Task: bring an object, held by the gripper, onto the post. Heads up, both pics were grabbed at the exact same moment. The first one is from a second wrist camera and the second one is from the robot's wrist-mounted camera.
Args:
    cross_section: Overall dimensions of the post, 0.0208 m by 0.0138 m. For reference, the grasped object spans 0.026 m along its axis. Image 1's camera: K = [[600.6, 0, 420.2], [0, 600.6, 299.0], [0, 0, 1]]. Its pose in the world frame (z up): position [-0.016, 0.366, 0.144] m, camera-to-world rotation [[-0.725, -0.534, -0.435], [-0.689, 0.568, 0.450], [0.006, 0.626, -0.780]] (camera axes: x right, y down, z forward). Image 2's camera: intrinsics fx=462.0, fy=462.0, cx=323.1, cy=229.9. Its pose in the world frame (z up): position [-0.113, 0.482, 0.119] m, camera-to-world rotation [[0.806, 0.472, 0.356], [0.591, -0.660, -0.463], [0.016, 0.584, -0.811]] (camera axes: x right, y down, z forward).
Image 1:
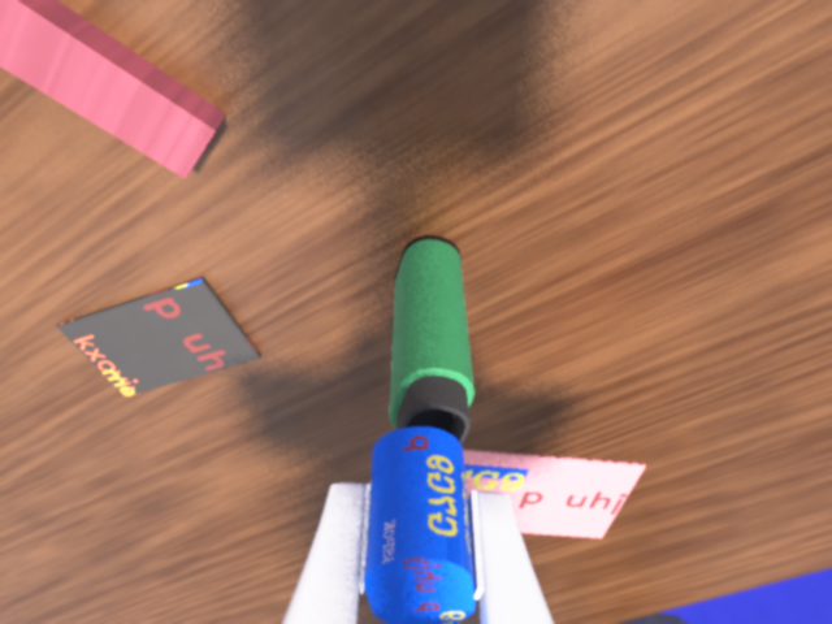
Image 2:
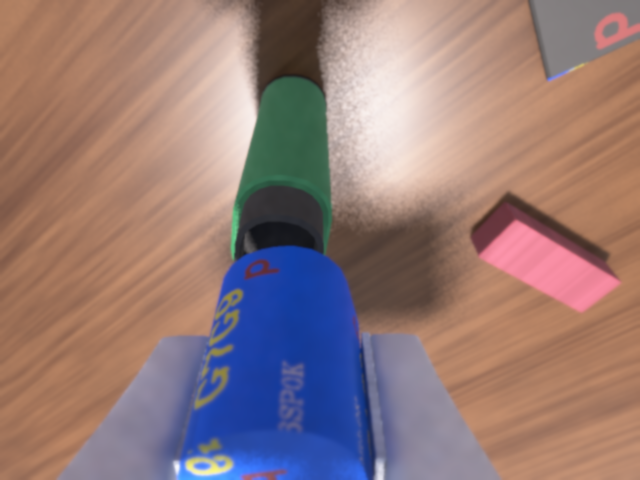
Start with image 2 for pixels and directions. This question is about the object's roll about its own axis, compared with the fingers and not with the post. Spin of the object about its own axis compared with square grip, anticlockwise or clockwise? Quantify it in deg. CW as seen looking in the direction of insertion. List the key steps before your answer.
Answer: Across its leading end, its midline runs from x=235, y=321 to x=352, y=300
Square in the fingers, that would run from x=232, y=312 to x=353, y=310
So it's rolled about 13° anticlockwise
Answer: anticlockwise, 13°
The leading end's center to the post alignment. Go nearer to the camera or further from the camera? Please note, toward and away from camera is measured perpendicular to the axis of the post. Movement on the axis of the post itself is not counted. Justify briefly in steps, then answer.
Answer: Image 2: leading end at x=292, y=311, post at x=277, y=268
Image 1: leading end at x=420, y=465, post at x=431, y=437
Let g be the gap along the axis, d the offset away from image 2's camera, and s the offset to the right in image 2
s ≈ 2.9 mm
In image 2 it looks 6.1 mm out along the axis: 0.65 g + 0.76 d - 0.02 s = 6.1
In image 1 it looks 5.4 mm out along the axis: 0.79 g - 0.6 d - 0.16 s = 5.4
Solving: g = 8.2 mm, d = 1.1 mm
Answer: nearer
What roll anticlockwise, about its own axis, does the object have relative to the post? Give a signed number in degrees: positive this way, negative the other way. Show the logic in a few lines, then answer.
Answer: Across its leading end, its midline runs from x=235, y=321 to x=352, y=300
Matched to the post, that would run from x=231, y=305 to x=352, y=317
So it's rolled about 22° anticlockwise
Answer: 22
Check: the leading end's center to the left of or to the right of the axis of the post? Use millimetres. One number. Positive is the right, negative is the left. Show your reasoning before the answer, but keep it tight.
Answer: Leading end at x=292, y=311, post at x=277, y=268
Gap along the axis ≈ 8.3 mm
Pushed straight on, it lands at x=294, y=274
Its miss has a component of 18.0 px to the right
Scale that way ≈ 6.22 px/mm
Offset = 18.0 / 6.22 = 2.9 mm
Answer: 2.9
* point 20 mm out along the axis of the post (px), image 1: x=434, y=522
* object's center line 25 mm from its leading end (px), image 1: x=420, y=589
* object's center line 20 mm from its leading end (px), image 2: x=286, y=440
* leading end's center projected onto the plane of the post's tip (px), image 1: x=419, y=432
